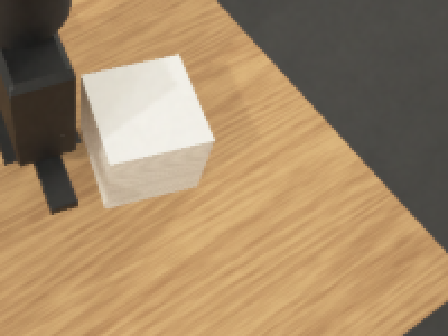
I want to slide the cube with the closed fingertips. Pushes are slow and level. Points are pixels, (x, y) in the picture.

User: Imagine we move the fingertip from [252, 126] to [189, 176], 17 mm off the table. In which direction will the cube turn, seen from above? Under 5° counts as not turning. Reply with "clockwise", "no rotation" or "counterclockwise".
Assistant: clockwise
